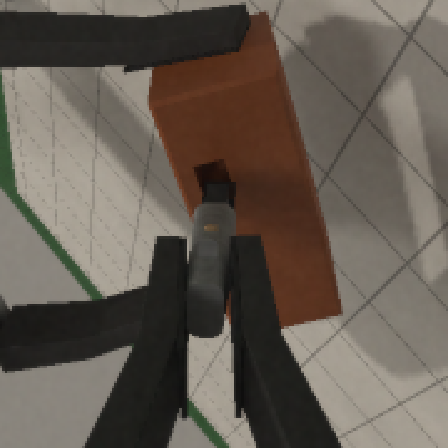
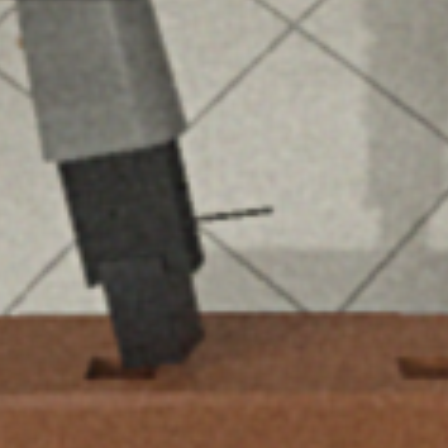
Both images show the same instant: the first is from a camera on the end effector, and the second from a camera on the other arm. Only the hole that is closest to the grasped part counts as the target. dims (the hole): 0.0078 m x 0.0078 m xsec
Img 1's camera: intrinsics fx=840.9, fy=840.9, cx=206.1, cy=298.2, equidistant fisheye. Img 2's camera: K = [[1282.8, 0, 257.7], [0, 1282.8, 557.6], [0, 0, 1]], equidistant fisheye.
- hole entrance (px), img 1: x=212, y=176
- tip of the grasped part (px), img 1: x=220, y=194
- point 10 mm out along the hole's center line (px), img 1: x=213, y=198
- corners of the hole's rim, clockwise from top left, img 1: x=192, y=166, x=224, y=158, x=232, y=185, x=202, y=193
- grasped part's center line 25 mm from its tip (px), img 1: x=214, y=237
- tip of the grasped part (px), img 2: x=164, y=353
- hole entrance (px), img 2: x=122, y=367
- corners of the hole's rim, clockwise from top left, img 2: x=91, y=356, x=159, y=355, x=154, y=379, x=83, y=380
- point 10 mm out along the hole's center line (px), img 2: x=118, y=281
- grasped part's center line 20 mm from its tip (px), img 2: x=124, y=181
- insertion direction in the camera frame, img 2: [0.00, 0.88, 0.48]
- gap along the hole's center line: 1.4 mm
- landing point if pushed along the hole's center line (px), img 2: x=165, y=365
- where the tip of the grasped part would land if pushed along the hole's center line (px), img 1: x=220, y=191

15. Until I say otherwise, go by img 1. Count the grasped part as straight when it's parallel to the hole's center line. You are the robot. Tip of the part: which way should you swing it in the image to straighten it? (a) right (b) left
b

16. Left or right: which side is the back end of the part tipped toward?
Left

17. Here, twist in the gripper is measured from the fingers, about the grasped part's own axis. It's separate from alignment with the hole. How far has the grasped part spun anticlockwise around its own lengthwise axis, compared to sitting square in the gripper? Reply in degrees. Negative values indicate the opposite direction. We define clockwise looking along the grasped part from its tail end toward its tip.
0

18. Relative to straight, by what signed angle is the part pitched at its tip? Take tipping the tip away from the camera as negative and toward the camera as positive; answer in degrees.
-10°

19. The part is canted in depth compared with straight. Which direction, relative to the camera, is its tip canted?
Away from the camera

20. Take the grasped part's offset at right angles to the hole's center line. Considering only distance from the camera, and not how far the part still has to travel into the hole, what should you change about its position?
Move it closer to the camera

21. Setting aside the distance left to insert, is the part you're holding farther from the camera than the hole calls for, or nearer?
Farther

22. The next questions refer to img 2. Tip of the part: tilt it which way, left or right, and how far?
11° to the left
